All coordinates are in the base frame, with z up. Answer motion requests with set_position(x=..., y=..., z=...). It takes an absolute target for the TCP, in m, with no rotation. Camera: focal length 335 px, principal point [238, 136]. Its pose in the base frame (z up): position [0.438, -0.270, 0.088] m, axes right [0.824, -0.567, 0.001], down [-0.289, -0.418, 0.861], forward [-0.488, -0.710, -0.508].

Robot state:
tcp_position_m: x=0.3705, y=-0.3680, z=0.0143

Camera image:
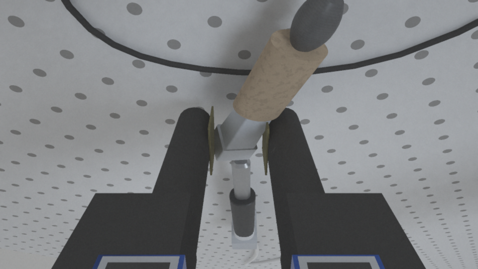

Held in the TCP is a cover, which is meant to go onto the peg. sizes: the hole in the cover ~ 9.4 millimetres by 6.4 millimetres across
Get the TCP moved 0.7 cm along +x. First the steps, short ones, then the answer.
Now at x=0.3705, y=-0.3680, z=0.0143
Move by x=0.0070, y=0.0000, z=0.0000
x: 0.3705 + 0.0070 = 0.3775
y: -0.3680 + 0.0000 = -0.3680
z: 0.0143 + 0.0000 = 0.0143
Answer: set_position(x=0.3775, y=-0.3680, z=0.0143)

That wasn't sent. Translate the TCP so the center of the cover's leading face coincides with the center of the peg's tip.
set_position(x=0.3668, y=-0.3818, z=0.0140)
